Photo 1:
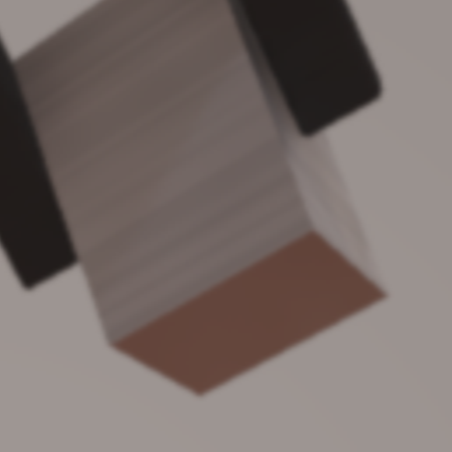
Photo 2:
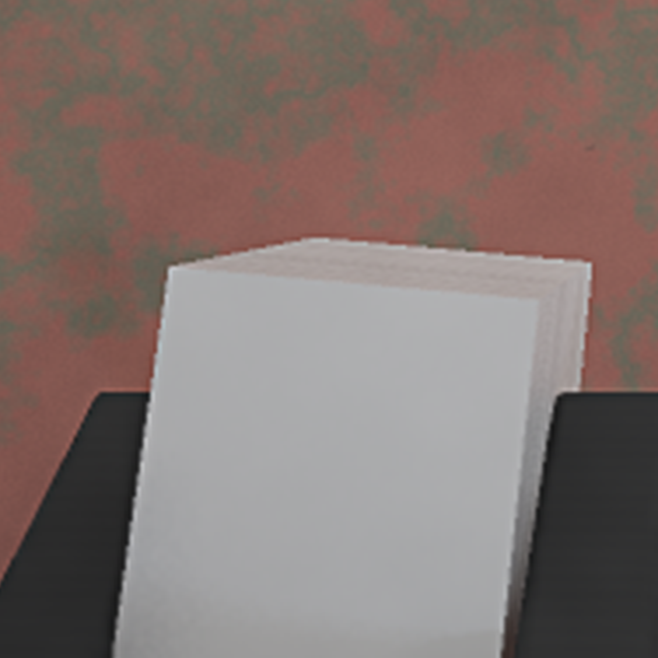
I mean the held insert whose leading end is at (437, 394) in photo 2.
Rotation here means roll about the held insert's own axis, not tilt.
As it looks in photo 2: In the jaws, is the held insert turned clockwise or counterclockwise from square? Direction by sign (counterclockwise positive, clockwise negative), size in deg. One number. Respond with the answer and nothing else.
-5
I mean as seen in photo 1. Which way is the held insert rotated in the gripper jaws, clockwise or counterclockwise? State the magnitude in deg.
5 deg counterclockwise
